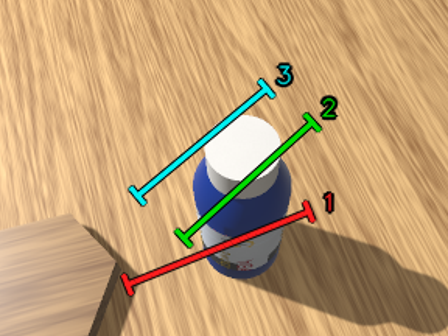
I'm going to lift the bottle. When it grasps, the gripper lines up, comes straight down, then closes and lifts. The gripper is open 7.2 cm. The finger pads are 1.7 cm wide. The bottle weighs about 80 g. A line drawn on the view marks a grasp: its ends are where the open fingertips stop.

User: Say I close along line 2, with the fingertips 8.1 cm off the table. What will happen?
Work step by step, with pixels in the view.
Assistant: Open fingertips: (183, 238) and (312, 122)
Way in: clear.
The fingers overlap it by 1.7 cm from their tips.
Width at the pads: 2.8 cm
Once gripped, the pads press on it head-on.
Weight: about 80 g
Center of mass: (241, 208), 0.5 cm horizontally from the middle of where it's gripped
The pads can hold that.
Answer: It's held firmly, and lifts cleanly.
